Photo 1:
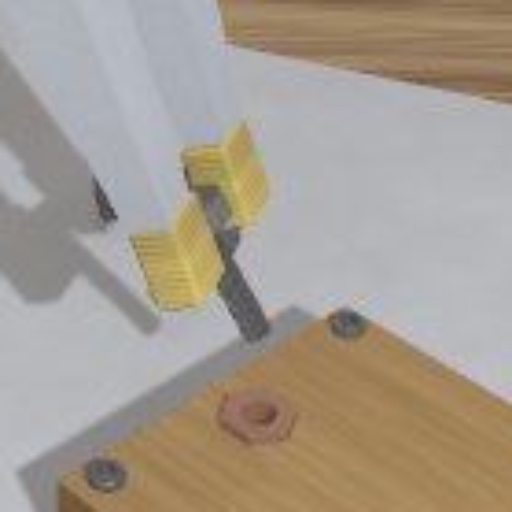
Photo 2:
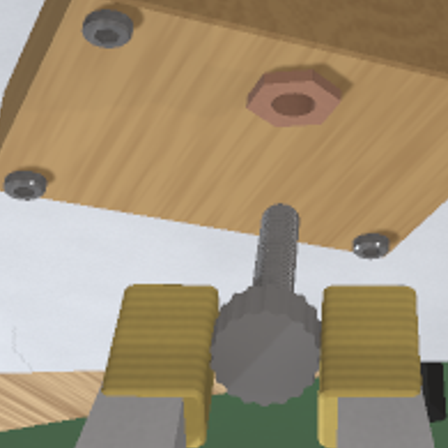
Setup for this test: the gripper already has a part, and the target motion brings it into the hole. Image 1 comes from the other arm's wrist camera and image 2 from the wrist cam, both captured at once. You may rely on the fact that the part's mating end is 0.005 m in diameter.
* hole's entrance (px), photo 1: [258, 412]
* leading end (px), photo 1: [258, 334]
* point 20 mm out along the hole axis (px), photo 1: [264, 314]
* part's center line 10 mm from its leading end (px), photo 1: [230, 284]
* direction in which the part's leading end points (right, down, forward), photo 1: [0.47, 0.85, 0.24]
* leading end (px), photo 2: [280, 219]
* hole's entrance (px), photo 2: [293, 104]
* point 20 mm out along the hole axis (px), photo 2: [291, 244]
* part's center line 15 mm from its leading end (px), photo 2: [272, 295]
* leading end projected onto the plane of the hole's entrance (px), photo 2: [283, 103]
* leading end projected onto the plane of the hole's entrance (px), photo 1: [253, 417]
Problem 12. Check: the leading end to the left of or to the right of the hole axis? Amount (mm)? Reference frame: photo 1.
1 mm left
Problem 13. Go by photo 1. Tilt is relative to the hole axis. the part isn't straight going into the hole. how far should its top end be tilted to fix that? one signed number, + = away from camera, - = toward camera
-8°
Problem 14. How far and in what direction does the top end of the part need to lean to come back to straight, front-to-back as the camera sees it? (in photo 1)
8° toward the camera
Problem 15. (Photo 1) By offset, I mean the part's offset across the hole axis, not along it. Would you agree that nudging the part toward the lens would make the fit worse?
Yes
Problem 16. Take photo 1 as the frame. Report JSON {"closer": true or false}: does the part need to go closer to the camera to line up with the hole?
{"closer": false}
